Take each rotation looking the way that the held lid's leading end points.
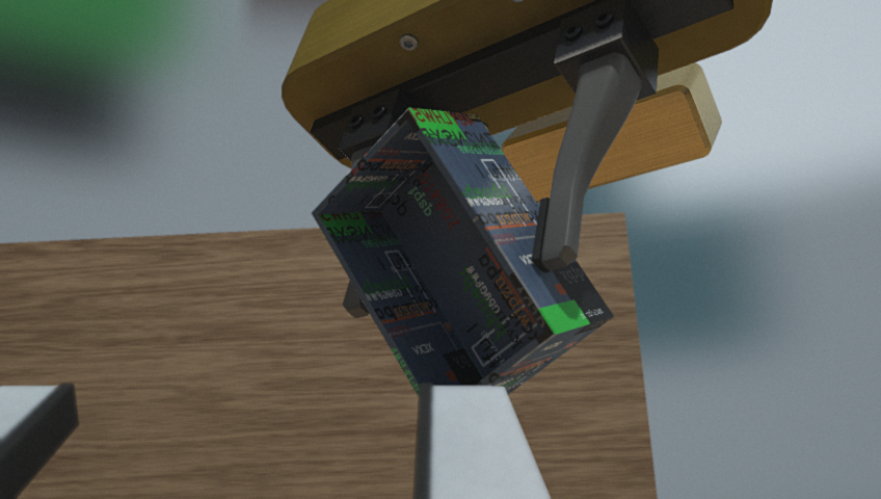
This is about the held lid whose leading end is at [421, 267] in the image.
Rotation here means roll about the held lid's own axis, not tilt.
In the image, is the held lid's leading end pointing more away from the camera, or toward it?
Toward
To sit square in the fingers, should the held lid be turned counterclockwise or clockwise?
Counterclockwise
